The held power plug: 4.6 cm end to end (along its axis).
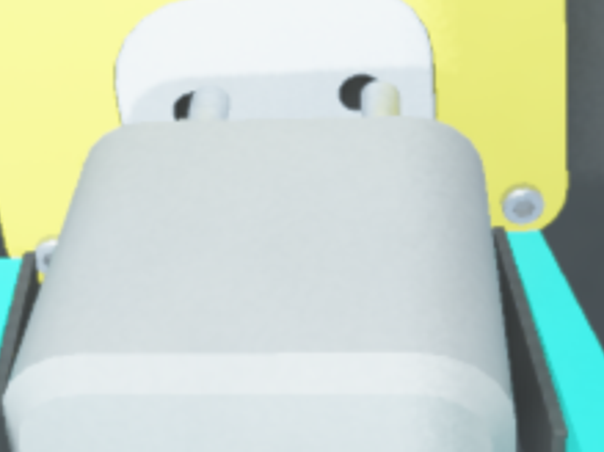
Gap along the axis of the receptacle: 2 mm

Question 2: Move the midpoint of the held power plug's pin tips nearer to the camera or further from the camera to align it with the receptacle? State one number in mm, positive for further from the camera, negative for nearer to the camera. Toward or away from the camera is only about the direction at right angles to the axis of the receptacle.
2

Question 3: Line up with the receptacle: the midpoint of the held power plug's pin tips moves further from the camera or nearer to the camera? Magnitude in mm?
Further, 2 mm
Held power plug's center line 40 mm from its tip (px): (263, 412)

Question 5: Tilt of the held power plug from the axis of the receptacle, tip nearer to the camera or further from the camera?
Nearer

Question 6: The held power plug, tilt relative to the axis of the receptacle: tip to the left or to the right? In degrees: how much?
Right, 7 degrees

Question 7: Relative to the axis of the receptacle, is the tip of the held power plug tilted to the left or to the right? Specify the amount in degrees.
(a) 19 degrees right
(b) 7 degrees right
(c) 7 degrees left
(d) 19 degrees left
b
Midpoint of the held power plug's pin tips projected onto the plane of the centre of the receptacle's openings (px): (295, 85)

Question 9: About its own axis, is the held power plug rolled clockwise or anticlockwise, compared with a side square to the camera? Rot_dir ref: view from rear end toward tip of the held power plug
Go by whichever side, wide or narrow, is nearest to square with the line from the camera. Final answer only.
Anticlockwise

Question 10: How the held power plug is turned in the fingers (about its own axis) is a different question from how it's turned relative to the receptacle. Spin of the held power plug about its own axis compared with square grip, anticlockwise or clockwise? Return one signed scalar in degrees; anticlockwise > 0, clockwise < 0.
3
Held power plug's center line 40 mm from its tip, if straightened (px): (320, 396)
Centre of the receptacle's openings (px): (277, 101)
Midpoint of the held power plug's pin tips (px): (296, 96)
